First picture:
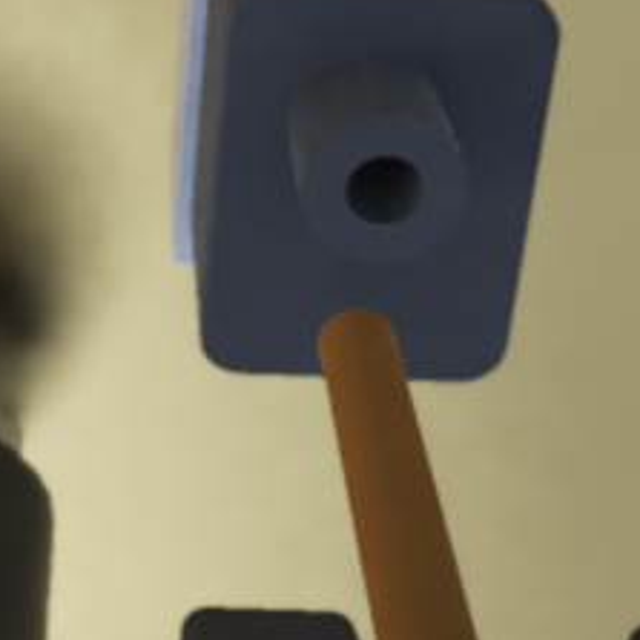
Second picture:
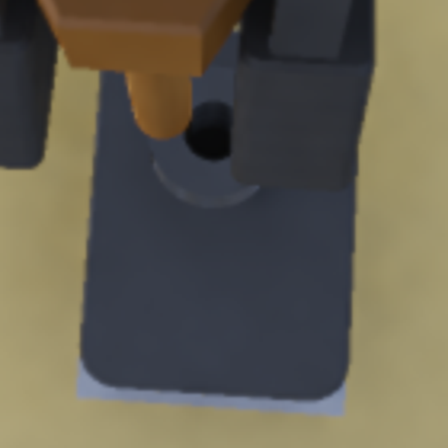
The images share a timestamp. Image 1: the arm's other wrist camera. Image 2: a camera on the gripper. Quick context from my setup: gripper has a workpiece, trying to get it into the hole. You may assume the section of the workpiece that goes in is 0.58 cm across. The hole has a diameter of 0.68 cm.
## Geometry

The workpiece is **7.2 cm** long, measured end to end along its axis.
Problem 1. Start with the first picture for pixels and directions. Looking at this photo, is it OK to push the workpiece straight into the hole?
Not yet. Move the workpiece 5.3 mm right. Then slide it straight in.
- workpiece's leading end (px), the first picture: (356, 341)
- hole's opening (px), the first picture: (384, 190)
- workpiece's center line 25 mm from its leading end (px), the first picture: (415, 592)
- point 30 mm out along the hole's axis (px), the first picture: (452, 411)
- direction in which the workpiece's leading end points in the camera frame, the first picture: [-0.02, -0.37, 0.93]
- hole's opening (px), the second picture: (213, 130)
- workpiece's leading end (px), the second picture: (163, 110)
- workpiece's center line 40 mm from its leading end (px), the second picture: (152, 24)
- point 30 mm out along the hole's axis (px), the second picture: (216, 82)
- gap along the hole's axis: 20.3 mm
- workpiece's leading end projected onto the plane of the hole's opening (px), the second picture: (166, 140)
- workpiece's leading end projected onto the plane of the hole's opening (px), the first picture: (324, 202)
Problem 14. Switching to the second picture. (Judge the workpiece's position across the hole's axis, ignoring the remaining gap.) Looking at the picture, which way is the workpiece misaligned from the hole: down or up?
Down
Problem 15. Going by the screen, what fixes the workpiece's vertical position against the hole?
Bring it higher
